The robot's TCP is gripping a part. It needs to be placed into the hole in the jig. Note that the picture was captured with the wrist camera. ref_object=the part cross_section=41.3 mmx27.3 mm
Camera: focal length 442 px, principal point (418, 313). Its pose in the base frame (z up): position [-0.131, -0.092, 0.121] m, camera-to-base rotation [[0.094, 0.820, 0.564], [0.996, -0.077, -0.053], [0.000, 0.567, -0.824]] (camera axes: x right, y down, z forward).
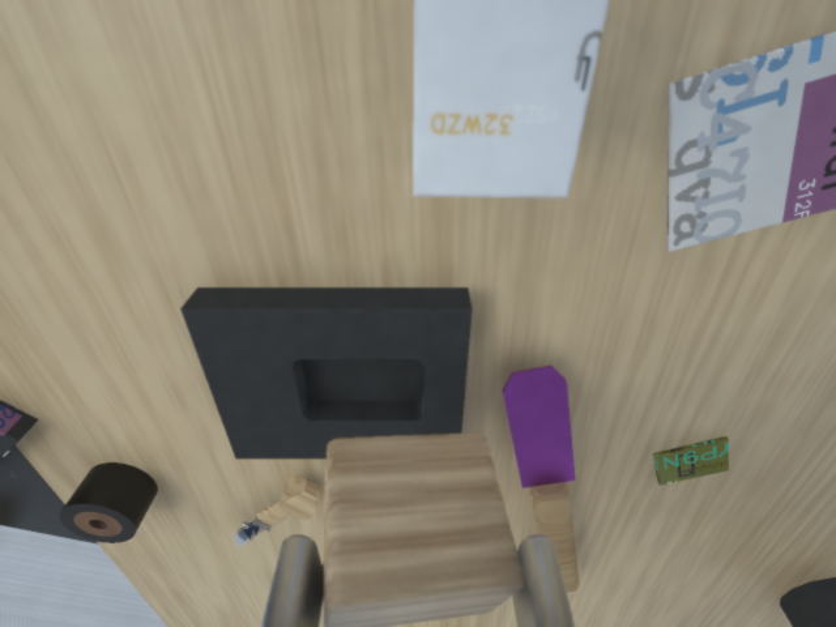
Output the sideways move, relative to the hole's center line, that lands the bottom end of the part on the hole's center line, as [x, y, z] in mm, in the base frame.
[3.5, -15.7, 0.0]
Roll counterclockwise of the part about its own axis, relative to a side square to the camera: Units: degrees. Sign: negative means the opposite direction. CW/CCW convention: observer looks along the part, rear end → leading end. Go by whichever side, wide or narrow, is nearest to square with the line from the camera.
-12
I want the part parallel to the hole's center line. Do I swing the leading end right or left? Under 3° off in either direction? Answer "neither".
right
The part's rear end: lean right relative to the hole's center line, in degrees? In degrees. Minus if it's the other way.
9
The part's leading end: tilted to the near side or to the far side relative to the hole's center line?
near side
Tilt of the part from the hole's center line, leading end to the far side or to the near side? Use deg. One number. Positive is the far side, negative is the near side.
-11
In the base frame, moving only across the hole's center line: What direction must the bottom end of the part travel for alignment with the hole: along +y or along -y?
-y
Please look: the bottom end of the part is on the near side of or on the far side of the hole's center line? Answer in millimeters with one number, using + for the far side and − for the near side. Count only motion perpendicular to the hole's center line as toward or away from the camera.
-7
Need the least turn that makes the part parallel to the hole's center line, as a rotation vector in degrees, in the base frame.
[7, -12, 0]
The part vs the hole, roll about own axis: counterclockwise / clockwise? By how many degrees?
10° clockwise
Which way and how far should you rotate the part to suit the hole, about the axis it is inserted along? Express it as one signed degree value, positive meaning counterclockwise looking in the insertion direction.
+10°
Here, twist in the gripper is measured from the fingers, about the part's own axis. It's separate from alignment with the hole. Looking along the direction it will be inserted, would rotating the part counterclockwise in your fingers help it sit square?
Yes
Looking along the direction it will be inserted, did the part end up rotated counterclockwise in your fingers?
No
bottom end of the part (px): (403, 459)
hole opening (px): (360, 391)
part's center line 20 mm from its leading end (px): (412, 537)
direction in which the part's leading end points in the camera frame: [-0.14, -0.71, 0.69]
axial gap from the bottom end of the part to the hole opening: 31 mm
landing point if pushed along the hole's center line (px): (405, 380)
